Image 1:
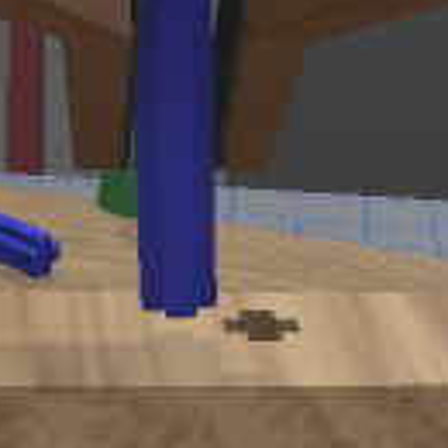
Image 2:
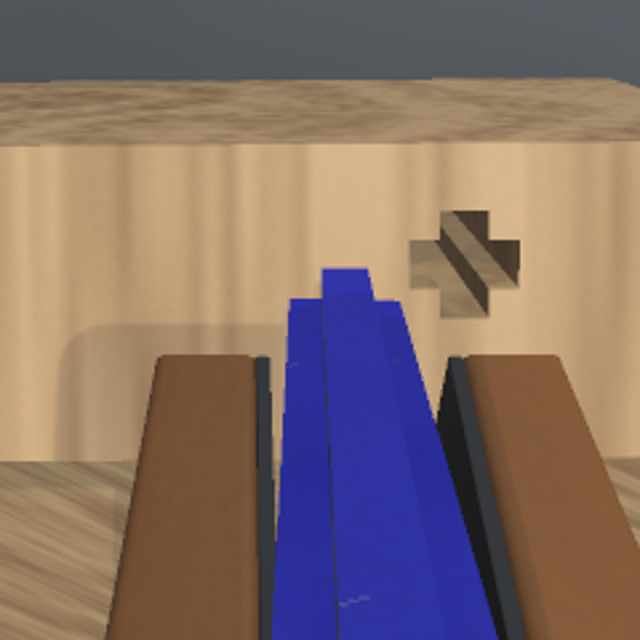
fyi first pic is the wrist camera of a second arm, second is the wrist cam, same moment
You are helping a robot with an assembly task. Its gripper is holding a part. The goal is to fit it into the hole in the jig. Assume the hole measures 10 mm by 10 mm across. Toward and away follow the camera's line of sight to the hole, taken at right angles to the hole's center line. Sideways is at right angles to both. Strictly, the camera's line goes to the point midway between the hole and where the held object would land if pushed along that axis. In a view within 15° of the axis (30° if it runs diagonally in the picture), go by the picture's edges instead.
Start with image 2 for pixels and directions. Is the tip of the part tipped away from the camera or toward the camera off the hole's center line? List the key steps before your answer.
Tip at [344, 320]
30 mm back along its center line: [365, 513]
If it were straight, that would be at [402, 520]
The difference has a component of 22.2 px toward the camera
At about 17.65 px/mm, that's 22.2 / 17.65 = 1.3 mm
Its back end leans asin(1.3 / 30) = 2° that way, so its tip points away from the camera
Final answer: Away
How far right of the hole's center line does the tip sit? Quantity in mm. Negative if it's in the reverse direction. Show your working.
Tip at [344, 320], hole at [464, 264]
Gap along the axis ≈ 4.4 mm
Pushed straight in, it lands at [338, 302]
Its miss has a component of 129.3 px left
Scale that way ≈ 10.95 px/mm
Offset = 129.3 / 10.95 = 11.8 mm
Final answer: -11.8
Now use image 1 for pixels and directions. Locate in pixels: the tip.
[178, 305]
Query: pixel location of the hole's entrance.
[260, 325]
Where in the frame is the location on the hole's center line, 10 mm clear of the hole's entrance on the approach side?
[265, 254]
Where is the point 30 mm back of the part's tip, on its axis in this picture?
[171, 77]
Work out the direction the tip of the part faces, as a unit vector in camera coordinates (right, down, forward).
[0.04, 0.91, 0.42]
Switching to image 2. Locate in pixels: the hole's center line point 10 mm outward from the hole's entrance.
[493, 303]
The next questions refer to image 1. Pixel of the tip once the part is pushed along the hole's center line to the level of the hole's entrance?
[176, 336]
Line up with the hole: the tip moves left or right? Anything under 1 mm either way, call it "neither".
Right
